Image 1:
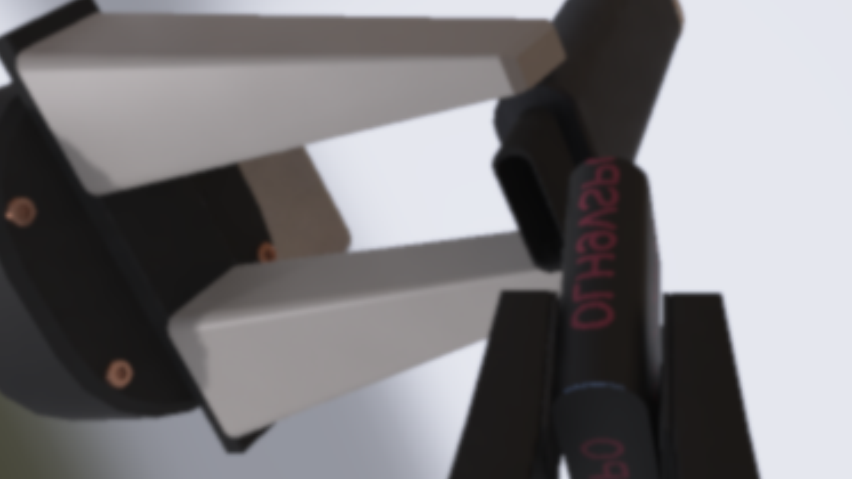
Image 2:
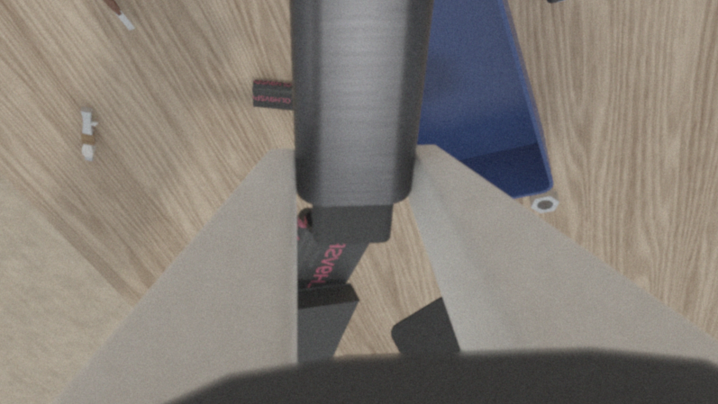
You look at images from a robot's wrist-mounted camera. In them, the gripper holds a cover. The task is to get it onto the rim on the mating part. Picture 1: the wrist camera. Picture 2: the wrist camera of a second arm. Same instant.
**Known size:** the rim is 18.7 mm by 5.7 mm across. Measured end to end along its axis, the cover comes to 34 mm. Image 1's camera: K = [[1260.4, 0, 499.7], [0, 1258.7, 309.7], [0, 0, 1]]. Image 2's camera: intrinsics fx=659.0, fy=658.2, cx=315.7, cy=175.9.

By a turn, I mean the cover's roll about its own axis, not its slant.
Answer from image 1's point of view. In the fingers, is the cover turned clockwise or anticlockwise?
Anticlockwise
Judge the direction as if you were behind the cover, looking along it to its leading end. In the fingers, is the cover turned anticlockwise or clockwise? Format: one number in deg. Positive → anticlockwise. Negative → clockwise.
+7
